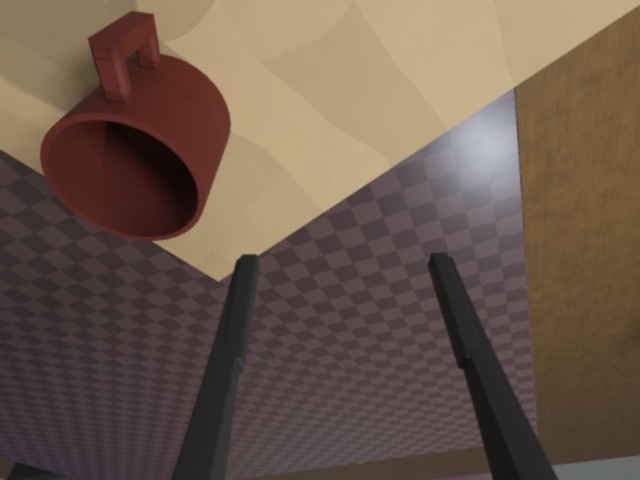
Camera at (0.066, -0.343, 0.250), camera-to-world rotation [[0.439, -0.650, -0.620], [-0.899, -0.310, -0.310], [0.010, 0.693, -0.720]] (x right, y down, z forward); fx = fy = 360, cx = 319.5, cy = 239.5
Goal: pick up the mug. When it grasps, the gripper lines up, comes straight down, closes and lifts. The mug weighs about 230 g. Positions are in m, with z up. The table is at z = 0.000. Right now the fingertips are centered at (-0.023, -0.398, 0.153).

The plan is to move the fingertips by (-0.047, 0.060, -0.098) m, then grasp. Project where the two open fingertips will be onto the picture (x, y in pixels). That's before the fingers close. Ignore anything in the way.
(158, 162) and (267, 162)

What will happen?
It's held firmly, and lifts cleanly.
